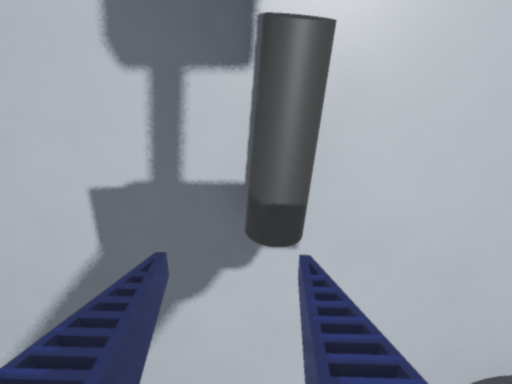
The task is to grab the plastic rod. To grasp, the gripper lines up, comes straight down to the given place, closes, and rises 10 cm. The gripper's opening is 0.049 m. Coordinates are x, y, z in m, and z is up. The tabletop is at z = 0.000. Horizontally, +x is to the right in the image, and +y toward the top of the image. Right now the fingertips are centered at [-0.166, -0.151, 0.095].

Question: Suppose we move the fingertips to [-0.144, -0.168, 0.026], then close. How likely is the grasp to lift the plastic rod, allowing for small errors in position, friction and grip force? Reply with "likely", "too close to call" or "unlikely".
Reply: too close to call
